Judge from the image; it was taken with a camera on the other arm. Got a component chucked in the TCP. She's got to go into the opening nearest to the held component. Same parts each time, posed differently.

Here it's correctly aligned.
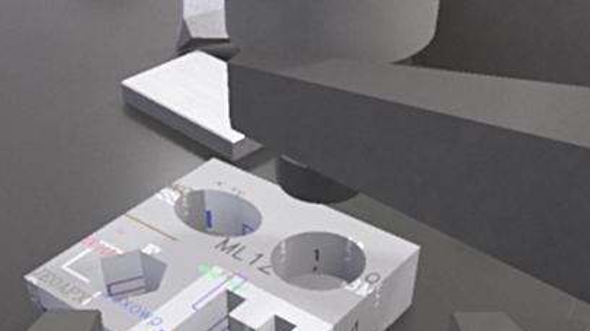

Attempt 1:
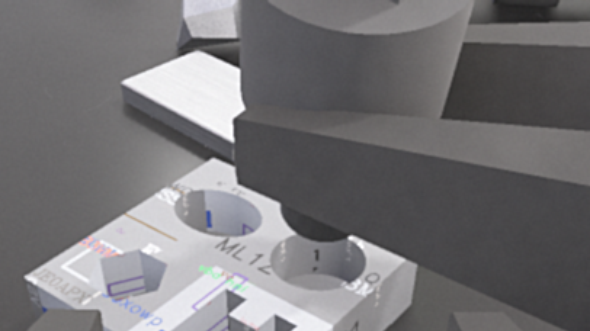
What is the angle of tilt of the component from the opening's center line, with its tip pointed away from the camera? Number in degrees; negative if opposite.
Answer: 13
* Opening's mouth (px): (317,259)
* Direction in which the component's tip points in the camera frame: [-0.03, 0.52, 0.85]

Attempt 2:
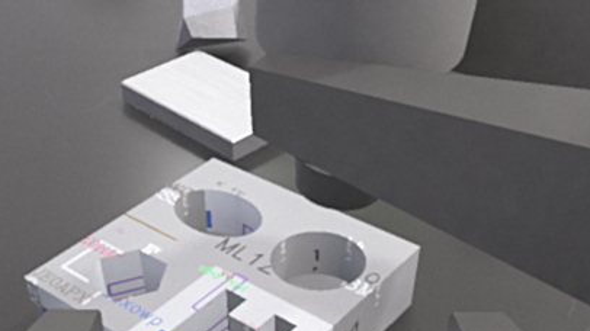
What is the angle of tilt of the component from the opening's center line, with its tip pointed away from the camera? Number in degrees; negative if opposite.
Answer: 3
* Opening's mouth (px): (317,259)
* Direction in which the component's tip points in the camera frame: [-0.03, 0.66, 0.75]

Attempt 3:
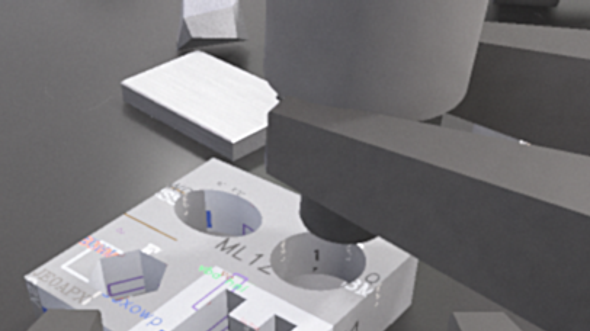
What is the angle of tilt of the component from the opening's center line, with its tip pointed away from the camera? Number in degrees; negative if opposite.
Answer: 0
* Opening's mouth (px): (317,259)
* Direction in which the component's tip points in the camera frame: [-0.04, 0.70, 0.72]

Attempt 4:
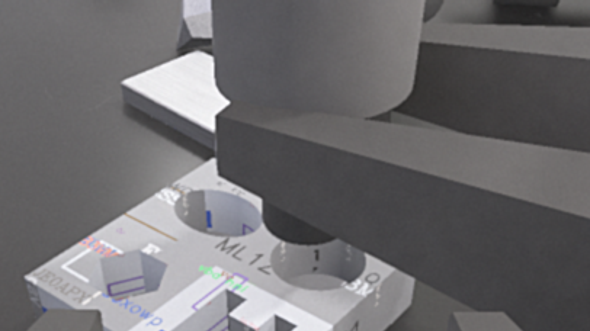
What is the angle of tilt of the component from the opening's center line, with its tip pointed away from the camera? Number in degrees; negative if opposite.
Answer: -1
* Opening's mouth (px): (317,259)
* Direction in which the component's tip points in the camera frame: [0.01, 0.72, 0.69]

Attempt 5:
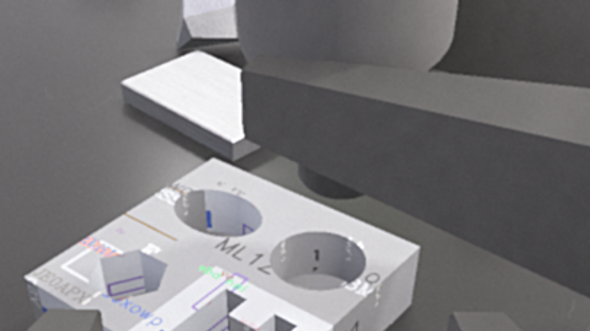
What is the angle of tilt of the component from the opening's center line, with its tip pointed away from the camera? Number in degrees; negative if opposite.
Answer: 11
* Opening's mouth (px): (317,259)
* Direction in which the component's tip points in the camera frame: [0.08, 0.56, 0.82]

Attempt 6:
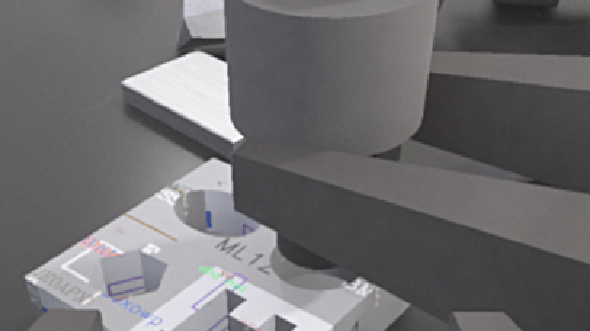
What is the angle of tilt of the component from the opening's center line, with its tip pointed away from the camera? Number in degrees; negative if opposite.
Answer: 0
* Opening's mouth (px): (317,259)
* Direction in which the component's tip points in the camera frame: [0.02, 0.70, 0.71]
